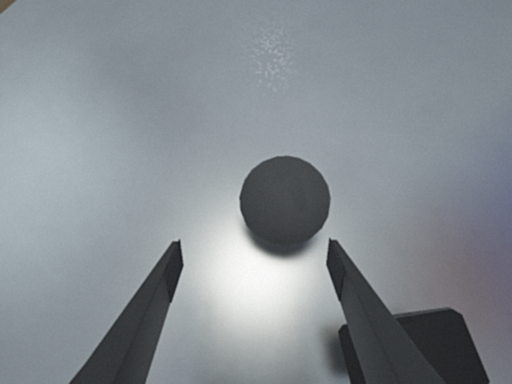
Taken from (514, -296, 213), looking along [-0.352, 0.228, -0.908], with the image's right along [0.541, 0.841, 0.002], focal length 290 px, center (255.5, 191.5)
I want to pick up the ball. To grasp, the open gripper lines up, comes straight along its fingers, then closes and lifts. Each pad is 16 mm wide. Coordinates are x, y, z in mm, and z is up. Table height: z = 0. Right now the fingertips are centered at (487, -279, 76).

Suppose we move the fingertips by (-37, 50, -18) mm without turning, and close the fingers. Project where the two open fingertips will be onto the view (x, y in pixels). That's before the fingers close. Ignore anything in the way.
(234, 165) and (346, 164)

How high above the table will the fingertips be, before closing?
58 mm

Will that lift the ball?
No.
